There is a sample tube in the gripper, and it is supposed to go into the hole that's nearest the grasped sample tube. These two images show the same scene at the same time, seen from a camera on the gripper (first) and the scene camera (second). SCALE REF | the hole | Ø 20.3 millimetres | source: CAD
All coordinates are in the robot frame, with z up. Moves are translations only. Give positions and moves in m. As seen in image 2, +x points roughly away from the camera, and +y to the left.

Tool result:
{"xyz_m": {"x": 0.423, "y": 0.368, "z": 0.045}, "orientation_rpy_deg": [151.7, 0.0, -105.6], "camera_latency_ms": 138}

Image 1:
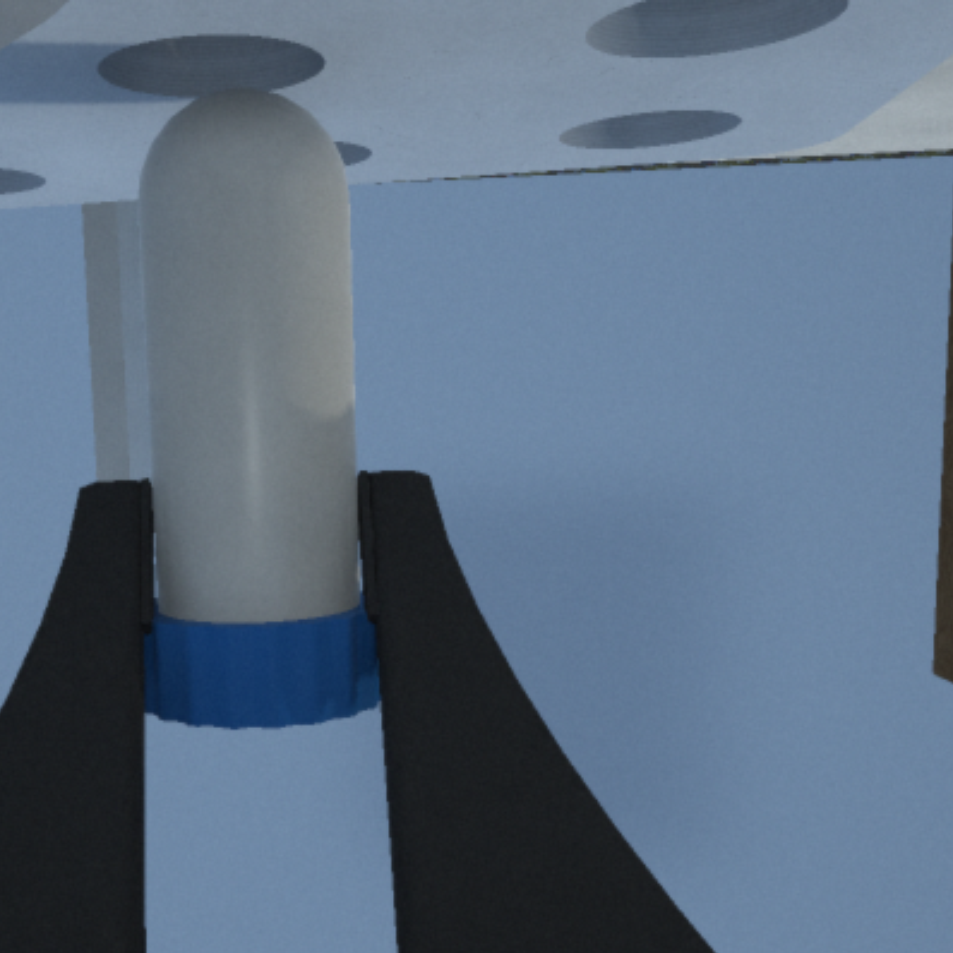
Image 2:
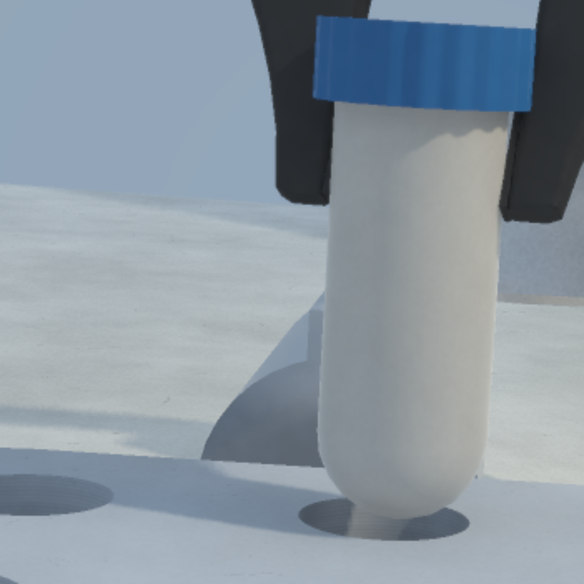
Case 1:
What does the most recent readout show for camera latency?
138 ms

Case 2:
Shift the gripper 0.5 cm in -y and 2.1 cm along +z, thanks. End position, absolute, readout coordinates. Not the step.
{"x": 0.423, "y": 0.363, "z": 0.066}

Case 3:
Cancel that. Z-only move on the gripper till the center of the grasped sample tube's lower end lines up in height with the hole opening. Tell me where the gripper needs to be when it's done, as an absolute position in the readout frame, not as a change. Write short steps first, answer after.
Now at {"x": 0.423, "y": 0.368, "z": 0.045}
Move by {"x": 0.000, "y": 0.000, "z": -0.001}
x: 0.423 + 0.000 = 0.423
y: 0.368 + 0.000 = 0.368
z: 0.045 - 0.001 = 0.044
So: {"x": 0.423, "y": 0.368, "z": 0.044}
